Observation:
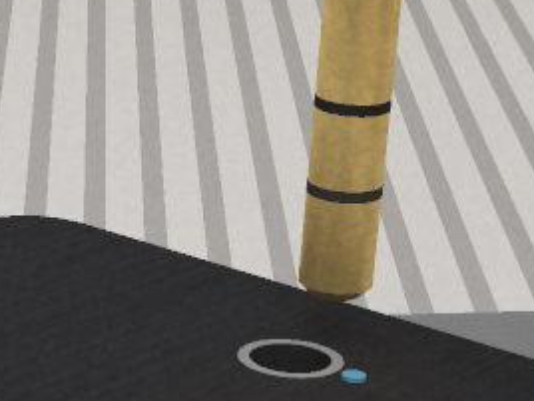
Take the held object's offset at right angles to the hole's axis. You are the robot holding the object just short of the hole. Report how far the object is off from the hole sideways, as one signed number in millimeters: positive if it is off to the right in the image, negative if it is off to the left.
+3.1 mm

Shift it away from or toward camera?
Toward
